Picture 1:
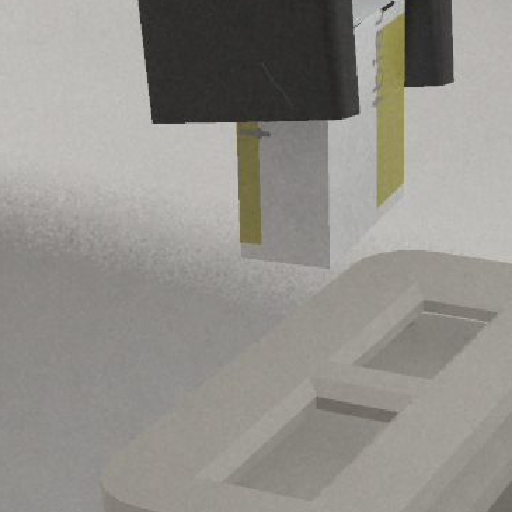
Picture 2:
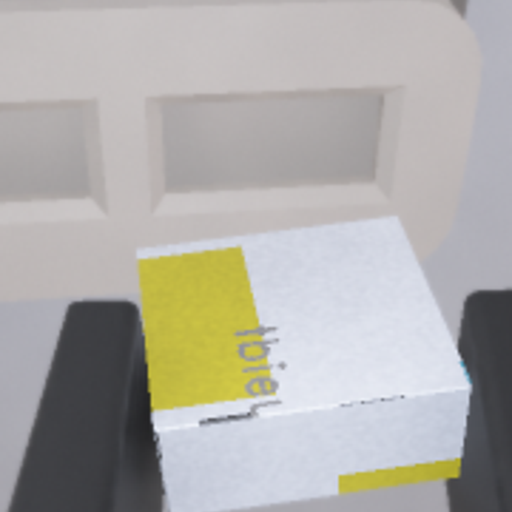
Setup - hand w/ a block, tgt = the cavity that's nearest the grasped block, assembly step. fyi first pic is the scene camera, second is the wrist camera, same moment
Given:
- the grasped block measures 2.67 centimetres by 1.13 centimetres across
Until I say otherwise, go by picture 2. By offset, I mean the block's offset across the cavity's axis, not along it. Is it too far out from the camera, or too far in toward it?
Too far in toward the camera, 1 mm.

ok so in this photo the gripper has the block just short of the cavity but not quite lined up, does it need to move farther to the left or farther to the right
farther to the right

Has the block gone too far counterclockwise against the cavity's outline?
Yes

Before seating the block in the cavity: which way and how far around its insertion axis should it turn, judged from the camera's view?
clockwise 5°
